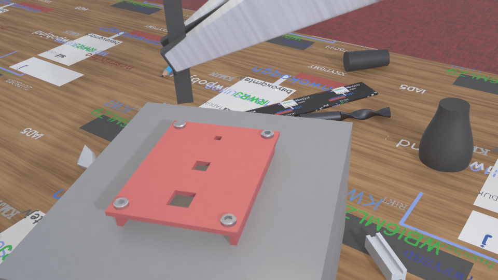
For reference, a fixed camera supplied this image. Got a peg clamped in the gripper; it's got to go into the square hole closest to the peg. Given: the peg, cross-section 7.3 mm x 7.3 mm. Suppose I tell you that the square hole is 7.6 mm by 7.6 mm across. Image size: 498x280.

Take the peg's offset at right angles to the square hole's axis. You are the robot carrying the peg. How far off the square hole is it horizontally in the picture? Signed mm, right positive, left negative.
-3.6 mm
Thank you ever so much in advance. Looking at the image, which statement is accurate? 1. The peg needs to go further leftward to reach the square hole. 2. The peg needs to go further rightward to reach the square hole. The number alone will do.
2
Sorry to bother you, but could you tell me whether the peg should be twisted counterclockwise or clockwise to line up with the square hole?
Clockwise
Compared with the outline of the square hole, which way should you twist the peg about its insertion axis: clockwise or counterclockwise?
Twist it clockwise.
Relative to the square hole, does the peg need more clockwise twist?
Yes.
